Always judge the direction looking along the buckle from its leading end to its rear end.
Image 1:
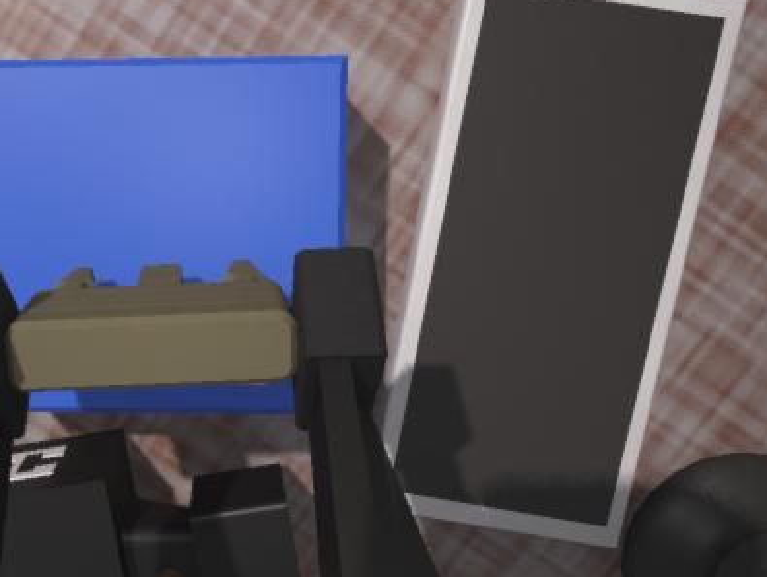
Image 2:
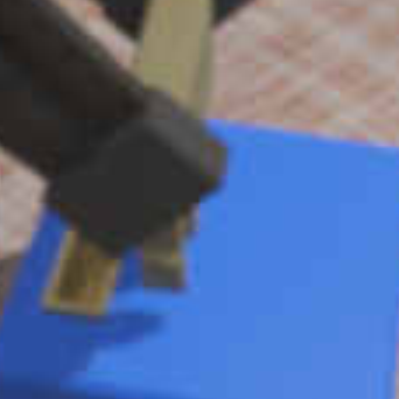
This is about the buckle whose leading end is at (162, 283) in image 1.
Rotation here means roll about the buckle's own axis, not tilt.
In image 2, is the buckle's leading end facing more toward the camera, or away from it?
away

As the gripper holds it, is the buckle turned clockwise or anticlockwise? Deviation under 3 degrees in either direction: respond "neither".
neither
